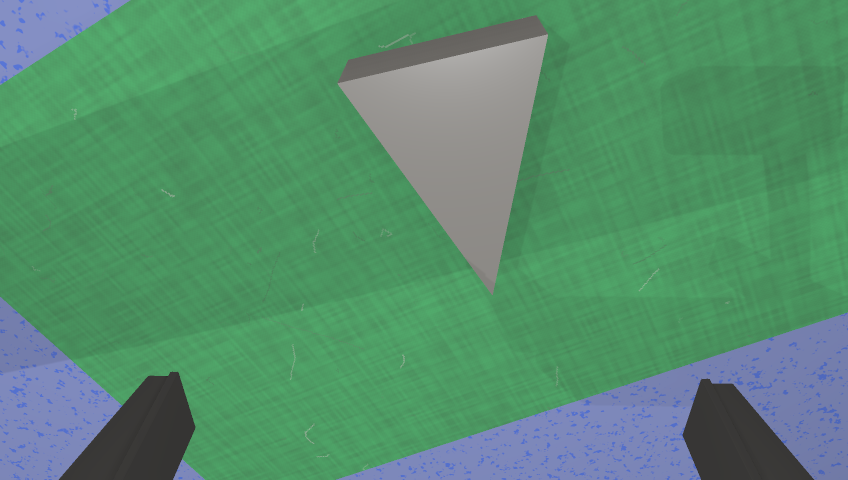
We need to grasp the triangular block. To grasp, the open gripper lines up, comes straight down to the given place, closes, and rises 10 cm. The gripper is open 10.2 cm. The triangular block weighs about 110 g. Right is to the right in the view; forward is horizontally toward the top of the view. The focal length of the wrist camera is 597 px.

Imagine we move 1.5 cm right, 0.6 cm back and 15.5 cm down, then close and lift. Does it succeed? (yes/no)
yes

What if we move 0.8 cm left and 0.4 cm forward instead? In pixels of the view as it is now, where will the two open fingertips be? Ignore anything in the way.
[145, 386] and [656, 393]

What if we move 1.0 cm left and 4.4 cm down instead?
[209, 274] and [593, 277]

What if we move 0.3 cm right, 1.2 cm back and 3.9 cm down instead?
[260, 320] and [640, 324]

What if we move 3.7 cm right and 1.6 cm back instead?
[371, 454] and [846, 461]

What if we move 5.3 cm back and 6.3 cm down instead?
[286, 368] and [587, 372]

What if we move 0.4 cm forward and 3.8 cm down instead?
[237, 276] and [641, 279]
